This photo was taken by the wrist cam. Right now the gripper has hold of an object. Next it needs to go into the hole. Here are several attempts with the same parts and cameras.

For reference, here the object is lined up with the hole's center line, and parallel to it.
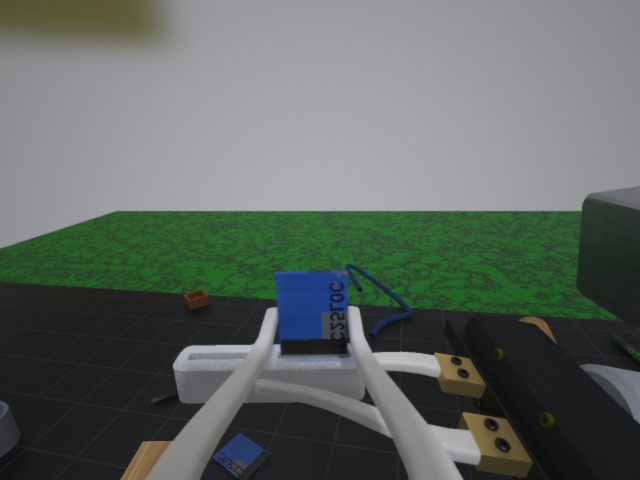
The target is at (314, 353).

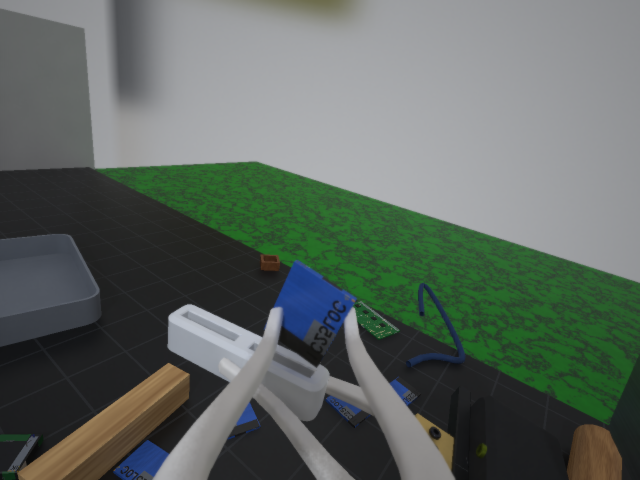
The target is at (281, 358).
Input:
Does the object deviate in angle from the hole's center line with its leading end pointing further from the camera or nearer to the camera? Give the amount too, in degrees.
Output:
3 degrees further
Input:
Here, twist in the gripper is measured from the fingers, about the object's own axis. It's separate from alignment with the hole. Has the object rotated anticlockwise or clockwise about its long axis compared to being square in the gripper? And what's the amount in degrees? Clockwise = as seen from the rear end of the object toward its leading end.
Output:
26 degrees clockwise
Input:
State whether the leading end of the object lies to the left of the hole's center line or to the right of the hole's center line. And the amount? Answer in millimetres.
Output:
2.6 mm right
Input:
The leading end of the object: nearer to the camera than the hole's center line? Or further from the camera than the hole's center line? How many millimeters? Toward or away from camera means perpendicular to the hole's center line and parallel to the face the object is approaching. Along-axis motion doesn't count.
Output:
0.9 mm further
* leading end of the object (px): (290, 347)
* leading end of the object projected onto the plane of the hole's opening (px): (288, 358)

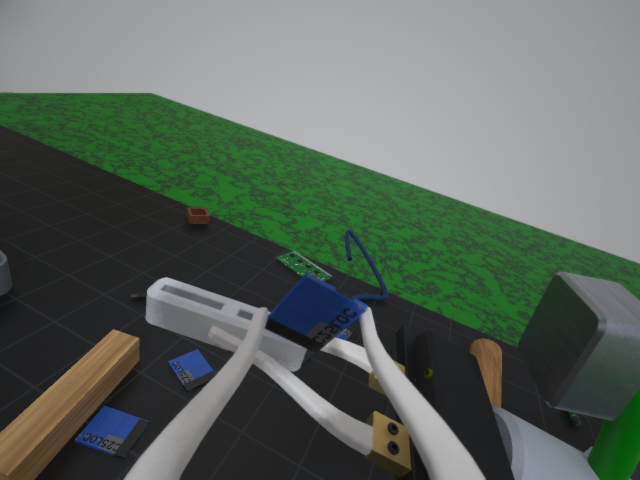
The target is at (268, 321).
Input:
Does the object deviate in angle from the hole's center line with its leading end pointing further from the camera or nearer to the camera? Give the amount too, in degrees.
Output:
9 degrees further
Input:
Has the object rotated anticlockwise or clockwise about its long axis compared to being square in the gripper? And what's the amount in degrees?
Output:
7 degrees clockwise
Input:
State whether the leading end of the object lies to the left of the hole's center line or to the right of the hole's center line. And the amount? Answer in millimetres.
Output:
9.6 mm right
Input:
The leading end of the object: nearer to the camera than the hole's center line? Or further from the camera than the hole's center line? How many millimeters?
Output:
11.1 mm nearer
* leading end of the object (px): (289, 338)
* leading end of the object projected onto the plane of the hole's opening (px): (286, 348)

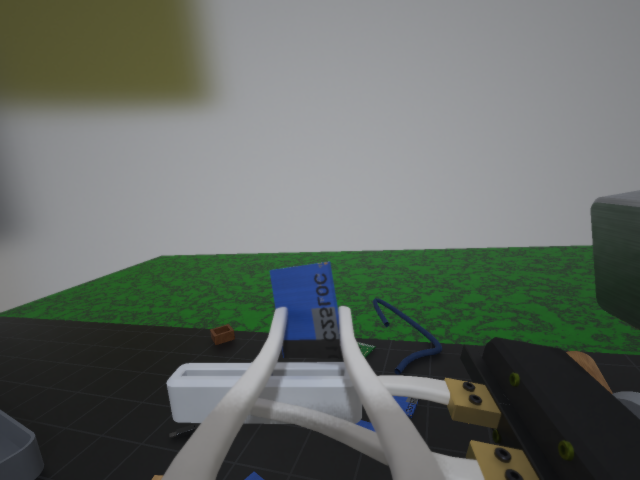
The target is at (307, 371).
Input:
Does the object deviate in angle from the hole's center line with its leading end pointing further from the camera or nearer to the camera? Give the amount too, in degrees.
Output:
14 degrees nearer
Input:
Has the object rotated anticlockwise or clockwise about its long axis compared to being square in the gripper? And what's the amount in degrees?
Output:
28 degrees clockwise
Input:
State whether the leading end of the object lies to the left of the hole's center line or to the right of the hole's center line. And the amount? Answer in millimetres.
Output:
2.6 mm right
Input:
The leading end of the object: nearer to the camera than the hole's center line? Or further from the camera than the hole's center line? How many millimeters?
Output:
0.2 mm nearer
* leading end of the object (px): (313, 357)
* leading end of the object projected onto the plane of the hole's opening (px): (314, 371)

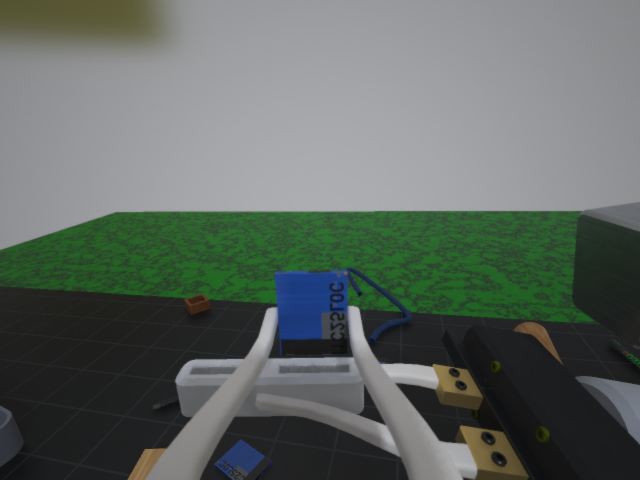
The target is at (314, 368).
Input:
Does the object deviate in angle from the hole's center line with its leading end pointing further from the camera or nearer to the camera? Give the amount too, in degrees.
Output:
0 degrees
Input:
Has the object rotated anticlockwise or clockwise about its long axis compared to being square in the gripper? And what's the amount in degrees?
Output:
0 degrees
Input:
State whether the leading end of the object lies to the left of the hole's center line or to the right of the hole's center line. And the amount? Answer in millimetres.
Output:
0.3 mm right
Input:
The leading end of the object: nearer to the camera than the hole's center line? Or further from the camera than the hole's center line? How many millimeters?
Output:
0.2 mm nearer
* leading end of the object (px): (314, 353)
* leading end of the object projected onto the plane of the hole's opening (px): (314, 368)
